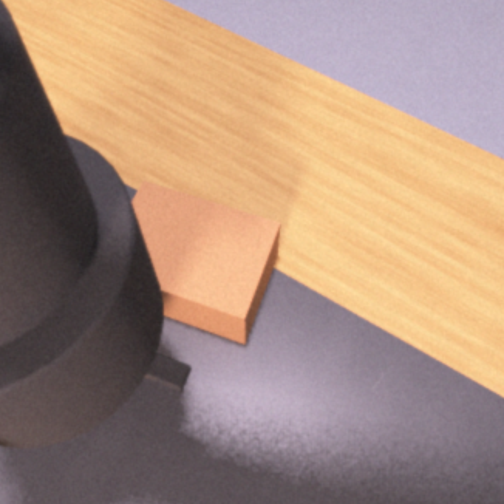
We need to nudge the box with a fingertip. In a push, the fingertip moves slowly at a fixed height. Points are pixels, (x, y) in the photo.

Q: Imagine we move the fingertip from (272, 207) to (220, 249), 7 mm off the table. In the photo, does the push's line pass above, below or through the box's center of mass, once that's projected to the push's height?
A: Through it

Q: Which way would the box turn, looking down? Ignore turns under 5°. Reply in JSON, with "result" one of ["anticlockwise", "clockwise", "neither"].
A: {"result": "neither"}
